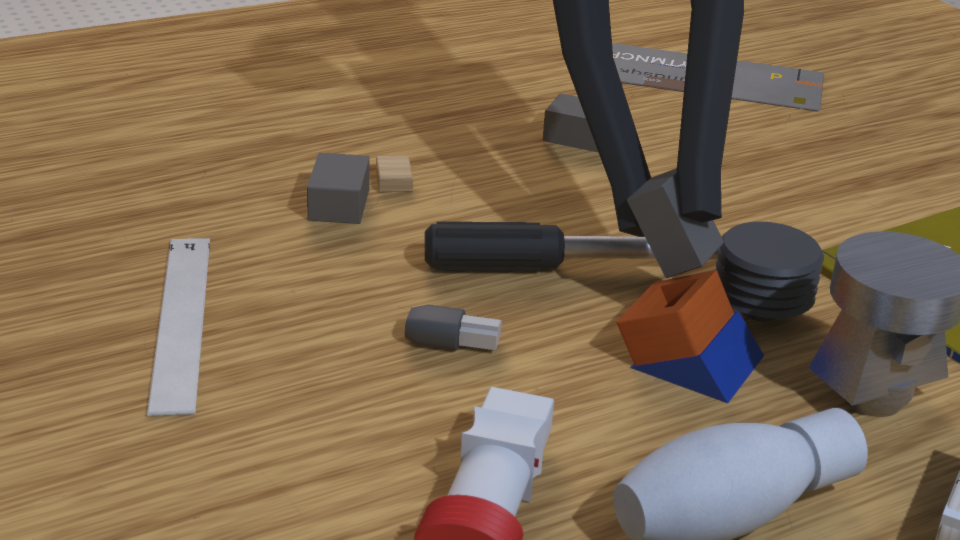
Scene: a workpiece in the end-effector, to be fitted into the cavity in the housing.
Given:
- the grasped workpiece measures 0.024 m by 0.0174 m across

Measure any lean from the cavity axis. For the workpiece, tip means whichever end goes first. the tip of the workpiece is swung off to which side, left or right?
right

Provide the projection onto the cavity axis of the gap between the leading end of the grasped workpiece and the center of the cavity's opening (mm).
3 mm

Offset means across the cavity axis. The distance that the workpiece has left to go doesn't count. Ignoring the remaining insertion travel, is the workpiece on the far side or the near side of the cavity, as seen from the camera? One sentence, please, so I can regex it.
It is on the far side.

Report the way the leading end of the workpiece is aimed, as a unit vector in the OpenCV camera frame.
[0.46, 0.87, 0.16]

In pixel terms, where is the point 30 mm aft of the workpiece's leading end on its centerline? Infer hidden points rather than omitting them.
(662, 194)

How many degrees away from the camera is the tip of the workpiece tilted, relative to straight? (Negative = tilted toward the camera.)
-3°

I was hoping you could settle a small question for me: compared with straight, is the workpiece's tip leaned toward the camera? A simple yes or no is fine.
Yes

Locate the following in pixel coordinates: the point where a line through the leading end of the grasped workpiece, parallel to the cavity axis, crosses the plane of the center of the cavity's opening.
(697, 266)

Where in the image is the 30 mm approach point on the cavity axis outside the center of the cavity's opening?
(637, 226)

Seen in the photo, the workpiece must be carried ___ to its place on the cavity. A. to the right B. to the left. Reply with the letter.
B

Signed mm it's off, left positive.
-16 mm

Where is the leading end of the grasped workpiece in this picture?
(695, 260)

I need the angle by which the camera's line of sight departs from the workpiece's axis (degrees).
77°

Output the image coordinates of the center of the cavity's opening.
(666, 295)

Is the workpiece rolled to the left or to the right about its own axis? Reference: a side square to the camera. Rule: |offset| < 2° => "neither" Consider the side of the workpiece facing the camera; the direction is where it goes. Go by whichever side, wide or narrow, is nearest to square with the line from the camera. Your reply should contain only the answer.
Left

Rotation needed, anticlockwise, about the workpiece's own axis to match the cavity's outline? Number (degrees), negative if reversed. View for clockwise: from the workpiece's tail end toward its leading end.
-2

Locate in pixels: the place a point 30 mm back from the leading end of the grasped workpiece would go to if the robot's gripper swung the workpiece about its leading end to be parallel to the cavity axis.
(668, 193)

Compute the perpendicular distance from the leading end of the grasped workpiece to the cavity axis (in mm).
26 mm
